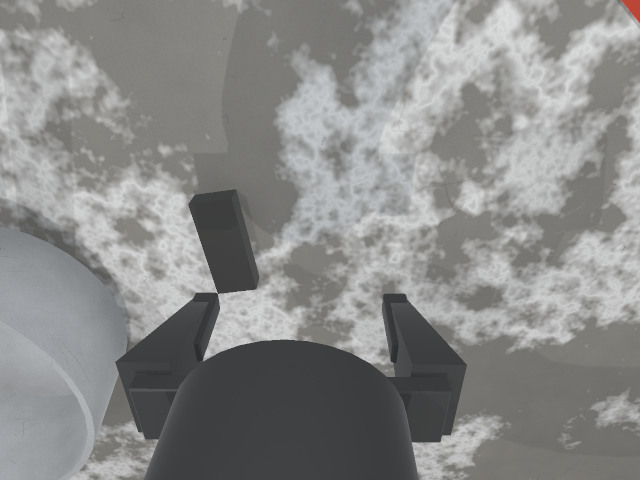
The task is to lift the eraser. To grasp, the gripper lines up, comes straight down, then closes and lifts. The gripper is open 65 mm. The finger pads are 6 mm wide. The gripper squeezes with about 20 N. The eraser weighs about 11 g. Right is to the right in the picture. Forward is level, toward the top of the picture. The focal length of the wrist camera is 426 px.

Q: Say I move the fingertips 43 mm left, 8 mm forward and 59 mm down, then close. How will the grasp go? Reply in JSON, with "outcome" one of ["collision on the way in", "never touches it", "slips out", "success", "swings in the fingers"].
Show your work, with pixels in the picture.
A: Open fingertips: [158, 216] and [285, 216]
Their height above the table: 6 mm
Way in: clear.
The fingers overlap it by 6 mm from their tips.
Width at the pads: 22 mm
Once gripped, the pads press on it about 5° from head-on.
Weight: about 11 g
Center of mass: [226, 243], 16 mm horizontally from the middle of where it's gripped
The pads can hold that.
Answer: {"outcome": "success"}

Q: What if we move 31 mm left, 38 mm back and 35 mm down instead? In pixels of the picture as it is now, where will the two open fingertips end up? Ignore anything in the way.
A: [182, 318] and [308, 319]

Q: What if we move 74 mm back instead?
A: [237, 422] and [371, 424]
